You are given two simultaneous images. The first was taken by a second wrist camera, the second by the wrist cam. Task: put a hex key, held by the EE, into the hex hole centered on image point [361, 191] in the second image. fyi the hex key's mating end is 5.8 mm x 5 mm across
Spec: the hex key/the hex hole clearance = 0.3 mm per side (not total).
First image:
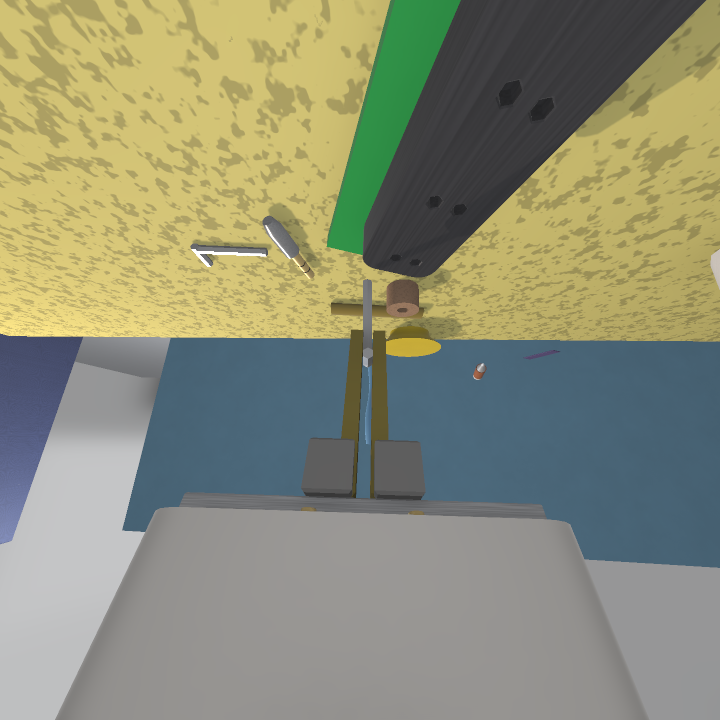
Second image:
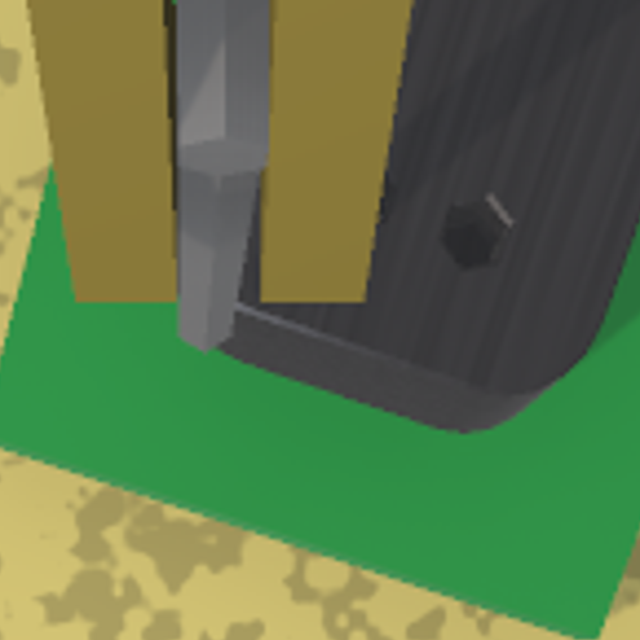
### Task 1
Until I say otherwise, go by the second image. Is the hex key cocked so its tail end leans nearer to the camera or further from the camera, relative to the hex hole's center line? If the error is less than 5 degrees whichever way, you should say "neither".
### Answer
neither
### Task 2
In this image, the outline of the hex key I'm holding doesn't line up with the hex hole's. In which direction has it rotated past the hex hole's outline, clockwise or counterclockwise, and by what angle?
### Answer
Counterclockwise, 18°.
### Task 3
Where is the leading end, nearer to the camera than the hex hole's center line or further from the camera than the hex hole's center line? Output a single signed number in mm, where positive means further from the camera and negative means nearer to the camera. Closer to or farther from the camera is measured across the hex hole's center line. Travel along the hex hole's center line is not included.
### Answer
-15.8
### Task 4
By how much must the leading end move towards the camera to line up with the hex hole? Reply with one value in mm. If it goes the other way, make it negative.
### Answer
-15.8
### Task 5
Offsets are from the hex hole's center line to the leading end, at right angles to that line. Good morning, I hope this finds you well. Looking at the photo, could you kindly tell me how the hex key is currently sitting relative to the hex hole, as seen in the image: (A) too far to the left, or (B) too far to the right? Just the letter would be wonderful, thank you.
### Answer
A
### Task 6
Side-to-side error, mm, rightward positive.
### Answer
-13.1 mm
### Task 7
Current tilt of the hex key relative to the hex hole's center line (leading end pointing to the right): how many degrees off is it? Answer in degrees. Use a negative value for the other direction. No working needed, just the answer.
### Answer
-2
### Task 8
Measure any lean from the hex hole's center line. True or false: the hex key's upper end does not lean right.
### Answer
false
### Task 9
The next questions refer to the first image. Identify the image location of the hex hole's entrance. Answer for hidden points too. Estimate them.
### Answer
(395, 258)
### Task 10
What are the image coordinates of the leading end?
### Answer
(367, 281)
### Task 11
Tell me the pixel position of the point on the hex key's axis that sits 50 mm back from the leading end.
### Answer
(367, 363)
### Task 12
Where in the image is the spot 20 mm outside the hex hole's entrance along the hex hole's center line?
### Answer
(395, 290)
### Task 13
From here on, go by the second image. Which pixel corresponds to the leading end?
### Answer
(204, 321)
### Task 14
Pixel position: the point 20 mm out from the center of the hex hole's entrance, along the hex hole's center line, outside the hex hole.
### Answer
(389, 98)
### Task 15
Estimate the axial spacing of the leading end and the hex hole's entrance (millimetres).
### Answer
6.6 mm
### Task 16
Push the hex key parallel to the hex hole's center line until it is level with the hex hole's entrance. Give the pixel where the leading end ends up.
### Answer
(205, 339)
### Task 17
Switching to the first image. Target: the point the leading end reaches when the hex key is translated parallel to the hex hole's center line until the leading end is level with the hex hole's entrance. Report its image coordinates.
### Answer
(367, 271)
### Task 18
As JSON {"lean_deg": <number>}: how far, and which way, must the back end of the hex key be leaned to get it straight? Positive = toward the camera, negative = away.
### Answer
{"lean_deg": 2}
